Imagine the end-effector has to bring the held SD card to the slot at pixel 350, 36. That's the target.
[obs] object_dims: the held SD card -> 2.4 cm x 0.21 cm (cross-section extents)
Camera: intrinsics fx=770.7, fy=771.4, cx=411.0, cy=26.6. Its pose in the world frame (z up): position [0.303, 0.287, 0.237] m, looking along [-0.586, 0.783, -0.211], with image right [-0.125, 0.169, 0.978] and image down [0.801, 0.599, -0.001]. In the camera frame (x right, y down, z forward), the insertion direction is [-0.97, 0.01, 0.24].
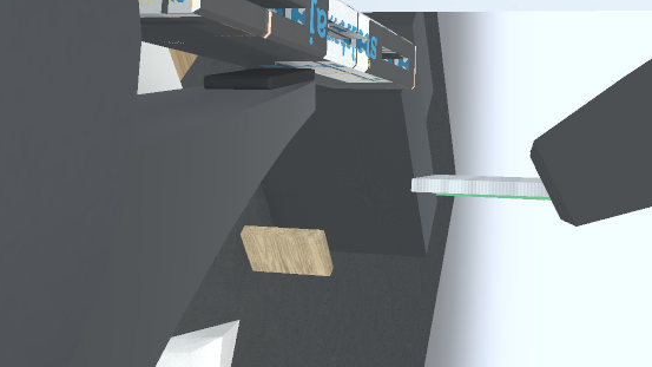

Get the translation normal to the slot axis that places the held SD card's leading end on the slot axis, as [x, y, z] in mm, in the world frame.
[-27.2, -6.1, 0.0]

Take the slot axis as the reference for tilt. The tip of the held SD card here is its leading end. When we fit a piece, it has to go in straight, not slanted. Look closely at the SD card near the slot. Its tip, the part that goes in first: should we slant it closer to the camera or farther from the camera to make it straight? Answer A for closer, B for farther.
B

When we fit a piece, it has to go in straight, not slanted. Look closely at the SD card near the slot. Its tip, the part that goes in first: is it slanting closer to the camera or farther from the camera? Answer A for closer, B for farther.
A

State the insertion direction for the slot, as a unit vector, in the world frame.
[-0.01, 0.03, -1.00]

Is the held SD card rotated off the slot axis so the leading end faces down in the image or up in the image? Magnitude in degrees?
0 deg

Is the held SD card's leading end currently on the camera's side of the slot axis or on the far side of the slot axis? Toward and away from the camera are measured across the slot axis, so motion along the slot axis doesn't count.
Camera's side

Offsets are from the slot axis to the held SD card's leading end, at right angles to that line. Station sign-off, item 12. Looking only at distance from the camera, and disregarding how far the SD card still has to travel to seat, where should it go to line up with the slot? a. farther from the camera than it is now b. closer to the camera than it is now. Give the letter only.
a

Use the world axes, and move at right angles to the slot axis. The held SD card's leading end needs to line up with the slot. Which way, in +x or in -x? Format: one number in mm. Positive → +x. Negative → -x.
-27

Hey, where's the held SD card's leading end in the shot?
(424, 182)

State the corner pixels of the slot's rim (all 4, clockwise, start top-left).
(329, 18), (368, 38), (368, 52), (328, 34)

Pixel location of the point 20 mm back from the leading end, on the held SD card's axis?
(540, 186)

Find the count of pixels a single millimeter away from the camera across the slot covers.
1.7

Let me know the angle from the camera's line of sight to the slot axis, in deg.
72 deg

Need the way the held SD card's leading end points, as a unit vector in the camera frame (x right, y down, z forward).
[-0.98, 0.01, 0.20]

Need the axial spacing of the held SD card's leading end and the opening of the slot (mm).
17 mm

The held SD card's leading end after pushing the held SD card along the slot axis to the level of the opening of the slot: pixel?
(331, 179)

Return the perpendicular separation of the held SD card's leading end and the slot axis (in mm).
28 mm
